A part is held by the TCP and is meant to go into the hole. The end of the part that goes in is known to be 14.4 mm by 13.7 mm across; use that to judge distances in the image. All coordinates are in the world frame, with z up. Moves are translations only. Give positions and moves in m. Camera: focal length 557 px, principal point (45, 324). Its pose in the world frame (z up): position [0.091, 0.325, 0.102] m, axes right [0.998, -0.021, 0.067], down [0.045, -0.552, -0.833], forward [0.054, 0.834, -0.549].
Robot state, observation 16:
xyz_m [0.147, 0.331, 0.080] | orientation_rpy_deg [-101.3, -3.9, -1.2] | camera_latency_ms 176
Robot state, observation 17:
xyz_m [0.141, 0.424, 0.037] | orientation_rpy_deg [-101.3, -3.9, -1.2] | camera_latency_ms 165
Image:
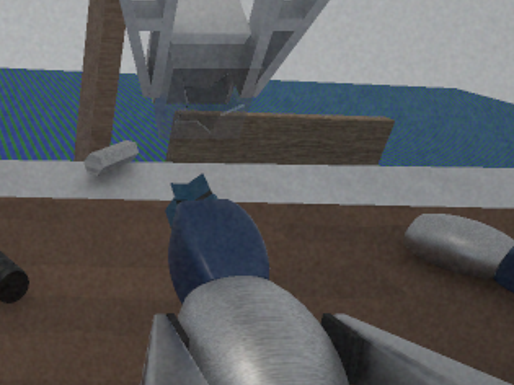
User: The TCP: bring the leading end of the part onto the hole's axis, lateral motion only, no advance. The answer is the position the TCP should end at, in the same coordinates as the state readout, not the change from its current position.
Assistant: [0.143, 0.417, 0.053]
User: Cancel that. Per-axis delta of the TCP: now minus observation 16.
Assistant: [-0.006, 0.093, -0.043]
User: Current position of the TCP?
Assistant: [0.141, 0.424, 0.037]
